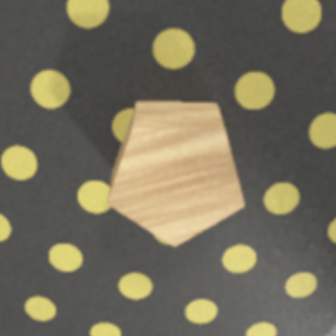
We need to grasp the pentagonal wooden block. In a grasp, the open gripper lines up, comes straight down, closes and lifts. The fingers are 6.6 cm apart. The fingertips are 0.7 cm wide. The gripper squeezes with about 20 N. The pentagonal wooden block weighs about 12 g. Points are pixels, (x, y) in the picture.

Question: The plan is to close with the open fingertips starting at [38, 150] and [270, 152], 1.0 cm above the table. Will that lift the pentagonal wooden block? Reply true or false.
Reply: true
